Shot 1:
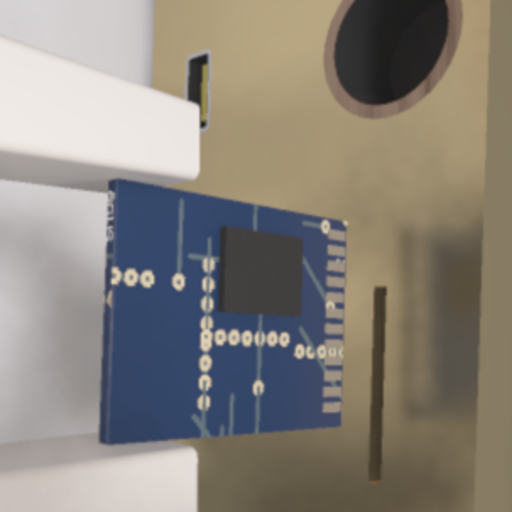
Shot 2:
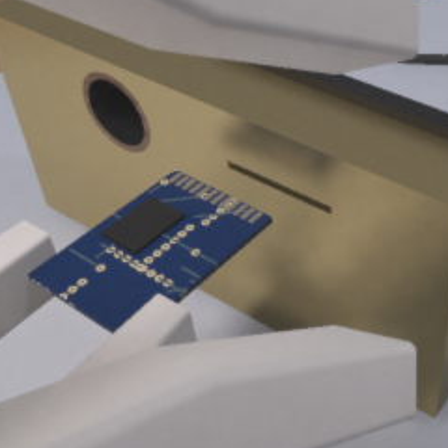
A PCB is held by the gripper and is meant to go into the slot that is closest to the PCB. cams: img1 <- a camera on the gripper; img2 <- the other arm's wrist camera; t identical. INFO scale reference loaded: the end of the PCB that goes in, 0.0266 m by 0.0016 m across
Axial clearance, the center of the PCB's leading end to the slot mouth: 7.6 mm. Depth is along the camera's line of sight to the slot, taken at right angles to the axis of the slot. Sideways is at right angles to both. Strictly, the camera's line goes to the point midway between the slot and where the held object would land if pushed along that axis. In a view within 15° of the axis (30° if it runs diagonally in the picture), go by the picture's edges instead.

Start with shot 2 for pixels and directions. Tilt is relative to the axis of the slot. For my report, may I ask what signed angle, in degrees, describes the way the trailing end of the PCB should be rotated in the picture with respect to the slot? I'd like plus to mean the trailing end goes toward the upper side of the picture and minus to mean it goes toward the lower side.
-2°
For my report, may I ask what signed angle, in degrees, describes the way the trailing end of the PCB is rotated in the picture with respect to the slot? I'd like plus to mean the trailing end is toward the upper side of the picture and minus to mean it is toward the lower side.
+2°
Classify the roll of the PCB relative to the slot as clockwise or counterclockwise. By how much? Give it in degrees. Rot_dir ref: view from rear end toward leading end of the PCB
2° counterclockwise
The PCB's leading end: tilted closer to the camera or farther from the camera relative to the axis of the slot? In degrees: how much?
1° closer
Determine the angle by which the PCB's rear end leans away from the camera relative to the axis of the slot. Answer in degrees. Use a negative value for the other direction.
1
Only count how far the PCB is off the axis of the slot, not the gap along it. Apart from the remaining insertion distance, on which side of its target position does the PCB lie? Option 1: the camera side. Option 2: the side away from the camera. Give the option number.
2
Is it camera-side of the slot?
No.
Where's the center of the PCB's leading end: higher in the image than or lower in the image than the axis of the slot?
Higher
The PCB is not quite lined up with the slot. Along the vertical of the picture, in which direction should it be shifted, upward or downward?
Downward
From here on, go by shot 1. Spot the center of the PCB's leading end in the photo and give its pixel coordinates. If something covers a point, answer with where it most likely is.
(339, 323)
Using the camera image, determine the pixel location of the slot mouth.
(377, 385)
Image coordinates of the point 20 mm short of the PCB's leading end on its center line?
(231, 317)
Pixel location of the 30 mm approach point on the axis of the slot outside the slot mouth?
(219, 399)
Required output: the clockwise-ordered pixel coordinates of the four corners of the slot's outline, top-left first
(374, 286), (386, 286), (380, 485), (368, 482)
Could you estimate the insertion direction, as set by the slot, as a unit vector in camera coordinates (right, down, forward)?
[0.79, 0.01, 0.62]
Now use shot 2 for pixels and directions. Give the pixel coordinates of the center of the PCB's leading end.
(223, 194)
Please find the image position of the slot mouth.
(277, 186)
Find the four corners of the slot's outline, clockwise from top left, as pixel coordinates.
(226, 160), (331, 207), (331, 214), (227, 167)
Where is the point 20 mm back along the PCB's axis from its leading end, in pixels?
(151, 250)
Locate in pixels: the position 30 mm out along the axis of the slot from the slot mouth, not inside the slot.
(177, 275)
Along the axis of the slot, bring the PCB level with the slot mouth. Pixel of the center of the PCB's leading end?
(246, 175)
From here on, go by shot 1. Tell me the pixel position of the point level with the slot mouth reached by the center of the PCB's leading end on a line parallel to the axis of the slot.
(374, 323)
